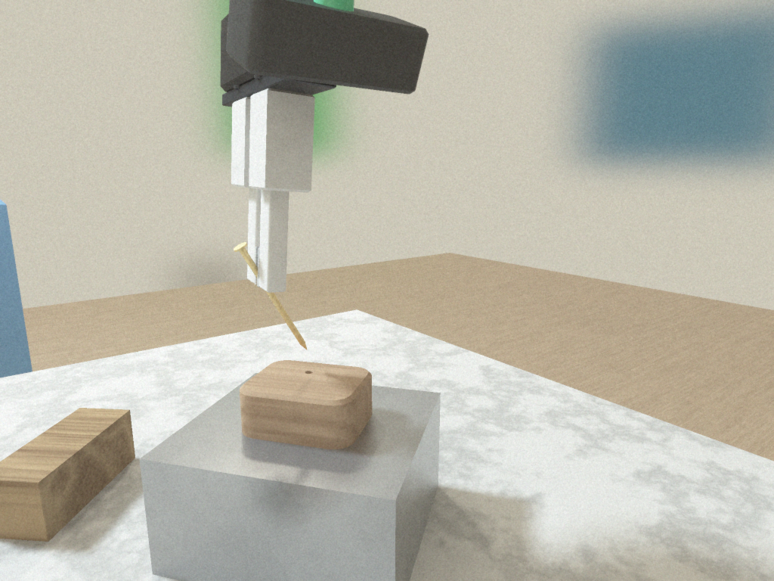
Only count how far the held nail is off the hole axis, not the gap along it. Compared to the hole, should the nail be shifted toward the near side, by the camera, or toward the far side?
Toward the near side, 2.4 mm.
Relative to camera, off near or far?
Far
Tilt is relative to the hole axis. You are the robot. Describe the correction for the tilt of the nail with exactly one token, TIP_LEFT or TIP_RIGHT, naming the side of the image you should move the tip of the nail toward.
TIP_LEFT
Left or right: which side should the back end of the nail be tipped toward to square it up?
Right
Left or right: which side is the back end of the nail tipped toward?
Left
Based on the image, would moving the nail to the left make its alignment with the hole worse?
Yes
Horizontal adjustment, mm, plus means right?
0.8 mm
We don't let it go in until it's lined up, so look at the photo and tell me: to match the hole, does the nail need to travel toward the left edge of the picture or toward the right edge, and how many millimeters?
Toward the right edge, 0.8 mm
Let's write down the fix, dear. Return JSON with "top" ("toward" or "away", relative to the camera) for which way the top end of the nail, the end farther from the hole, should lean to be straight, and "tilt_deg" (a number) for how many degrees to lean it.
{"top": "away", "tilt_deg": 11.5}
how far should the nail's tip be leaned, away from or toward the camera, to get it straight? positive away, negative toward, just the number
-11.5°
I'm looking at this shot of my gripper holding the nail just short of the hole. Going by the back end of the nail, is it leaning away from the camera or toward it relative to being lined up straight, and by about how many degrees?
Toward the camera, 11.5°
